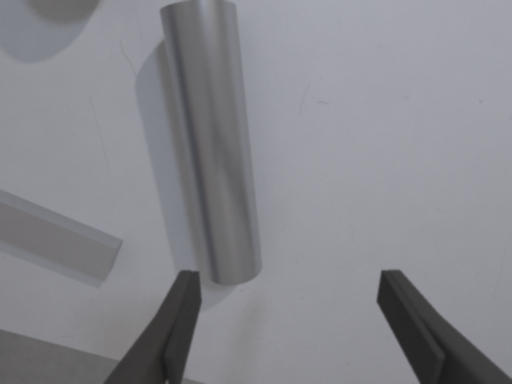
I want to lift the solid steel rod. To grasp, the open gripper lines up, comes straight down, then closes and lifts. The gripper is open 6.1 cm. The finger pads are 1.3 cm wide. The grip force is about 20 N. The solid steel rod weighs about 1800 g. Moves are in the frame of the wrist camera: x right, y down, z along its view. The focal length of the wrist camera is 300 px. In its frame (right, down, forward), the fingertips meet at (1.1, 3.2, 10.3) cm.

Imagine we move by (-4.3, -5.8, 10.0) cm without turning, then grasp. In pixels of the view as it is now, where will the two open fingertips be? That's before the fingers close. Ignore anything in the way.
(164, 155) and (254, 154)

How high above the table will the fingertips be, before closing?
1.1 cm

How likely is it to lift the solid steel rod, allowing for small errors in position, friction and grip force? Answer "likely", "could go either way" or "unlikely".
could go either way

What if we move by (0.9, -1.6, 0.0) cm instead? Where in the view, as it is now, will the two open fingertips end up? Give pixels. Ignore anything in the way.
(227, 238) and (405, 237)

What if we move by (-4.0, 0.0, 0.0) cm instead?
(83, 286) and (260, 285)

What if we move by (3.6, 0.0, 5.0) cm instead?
(288, 255) and (407, 254)

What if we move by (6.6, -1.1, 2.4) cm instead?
(365, 242) and (509, 241)
